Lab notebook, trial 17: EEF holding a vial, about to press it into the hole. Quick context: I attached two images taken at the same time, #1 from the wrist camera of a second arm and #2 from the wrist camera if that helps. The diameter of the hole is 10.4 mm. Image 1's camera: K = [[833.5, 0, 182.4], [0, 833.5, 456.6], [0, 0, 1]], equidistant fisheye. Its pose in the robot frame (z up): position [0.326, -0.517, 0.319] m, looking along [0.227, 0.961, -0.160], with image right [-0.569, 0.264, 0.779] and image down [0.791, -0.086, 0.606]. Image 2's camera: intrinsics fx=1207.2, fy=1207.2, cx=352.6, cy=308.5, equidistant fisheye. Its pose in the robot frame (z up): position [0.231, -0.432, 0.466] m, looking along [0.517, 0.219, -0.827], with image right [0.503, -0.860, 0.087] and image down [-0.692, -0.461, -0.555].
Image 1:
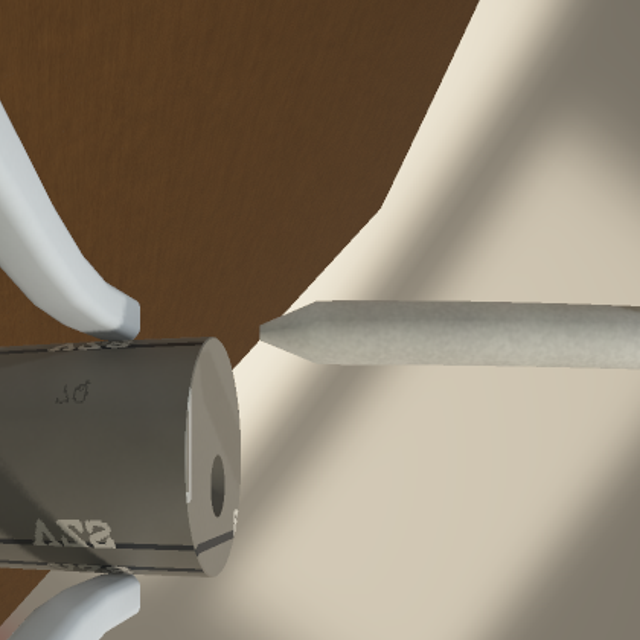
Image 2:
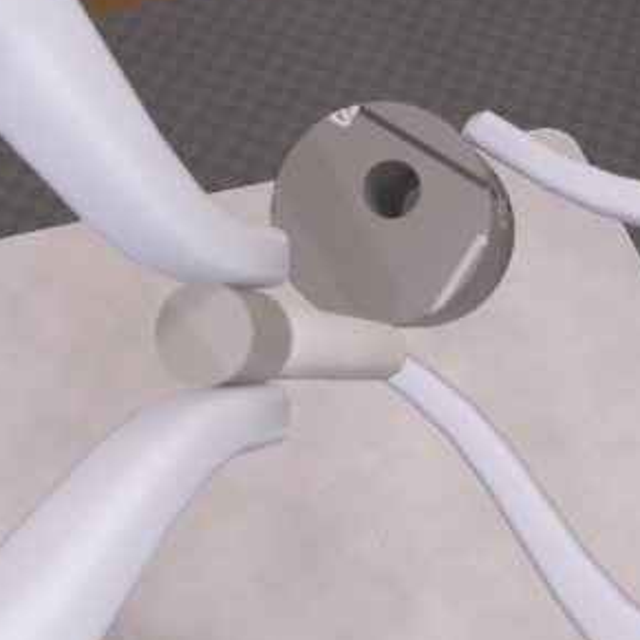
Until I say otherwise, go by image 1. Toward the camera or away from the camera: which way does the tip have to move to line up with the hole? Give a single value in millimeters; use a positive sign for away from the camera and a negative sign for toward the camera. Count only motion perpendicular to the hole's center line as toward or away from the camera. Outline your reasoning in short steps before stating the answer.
Image 1: tip at (260, 333), hole at (217, 486)
Image 2: tip at (392, 353), hole at (391, 189)
Let g be the gap along the axis, d the offset away from image 1's camera, and s the offset downward in image 1
s ≈ -23.7 mm
In image 1 it looks 6.0 mm out along the axis: 0.97 g + 0.22 d + 0.02 s = 6.0
In image 2 it looks -13.4 mm out along the axis: 0.24 g + 0.97 d + 0.01 s = -13.4
Solving: g = 10.3 mm, d = -16.1 mm
Final answer: 16.1

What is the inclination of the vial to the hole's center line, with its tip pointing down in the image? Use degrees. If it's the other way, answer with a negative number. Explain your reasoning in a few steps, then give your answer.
Tip at (260, 333)
50 mm back along its center line: (600, 336)
If it were straight, that would be at (605, 329)
The difference has a component of 5.3 px down in the image
At about 6.97 px/mm, that's 5.3 / 6.97 = 0.8 mm
Its back end leans asin(0.8 / 50) = 1° that way, so its tip points up in the image
Final answer: -1

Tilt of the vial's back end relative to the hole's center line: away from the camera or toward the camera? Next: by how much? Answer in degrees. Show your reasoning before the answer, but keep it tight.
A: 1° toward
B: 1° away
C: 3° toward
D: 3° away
Tip at (260, 333)
50 mm back along its center line: (600, 336)
If it were straight, that would be at (605, 329)
The difference has a component of 4.7 px away from the camera
At about 1.69 px/mm, that's 4.7 / 1.69 = 2.8 mm
Its back end leans asin(2.8 / 50) = 3° that way, so its tip points toward the camera
Final answer: D

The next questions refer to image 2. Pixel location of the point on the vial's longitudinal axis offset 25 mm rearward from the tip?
(350, 348)

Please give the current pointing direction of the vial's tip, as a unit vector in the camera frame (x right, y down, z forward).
[0.28, 0.06, 0.96]

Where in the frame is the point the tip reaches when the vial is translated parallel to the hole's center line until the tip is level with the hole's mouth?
(404, 352)

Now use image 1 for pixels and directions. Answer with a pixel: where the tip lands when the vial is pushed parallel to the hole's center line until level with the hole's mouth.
(191, 335)
